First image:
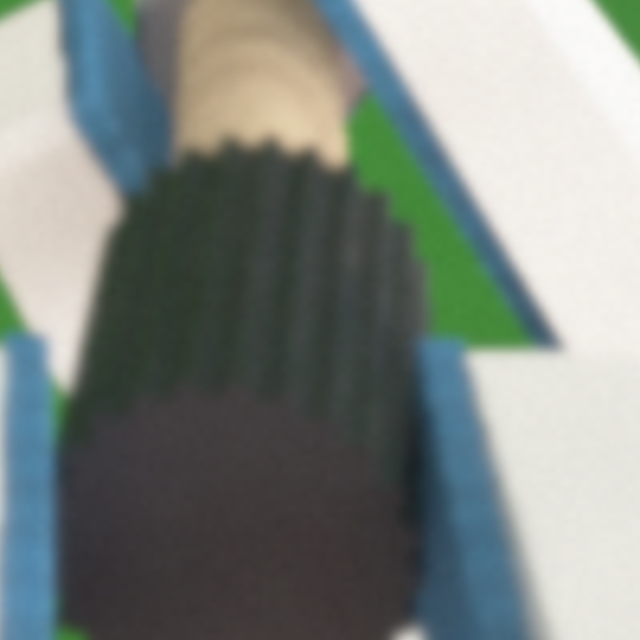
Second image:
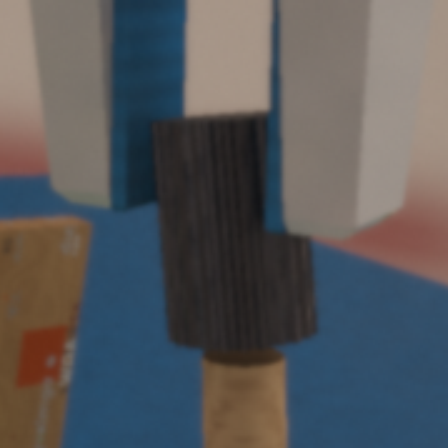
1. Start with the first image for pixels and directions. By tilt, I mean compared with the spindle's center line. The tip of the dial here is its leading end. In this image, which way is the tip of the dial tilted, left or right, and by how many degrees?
Right, 4 degrees

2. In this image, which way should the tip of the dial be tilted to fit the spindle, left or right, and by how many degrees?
Left, 4 degrees
